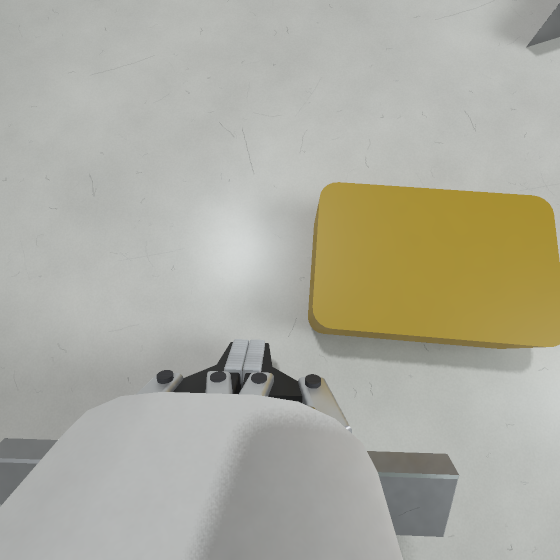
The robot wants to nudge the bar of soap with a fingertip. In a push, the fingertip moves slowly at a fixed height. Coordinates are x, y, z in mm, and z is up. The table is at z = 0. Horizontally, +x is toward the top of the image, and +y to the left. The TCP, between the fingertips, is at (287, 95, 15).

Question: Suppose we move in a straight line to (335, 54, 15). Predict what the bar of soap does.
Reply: It slides, and turns clockwise by about 25° (seen from above).

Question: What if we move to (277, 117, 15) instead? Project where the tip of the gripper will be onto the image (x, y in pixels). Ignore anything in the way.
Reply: (186, 388)

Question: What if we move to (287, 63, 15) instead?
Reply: (337, 357)
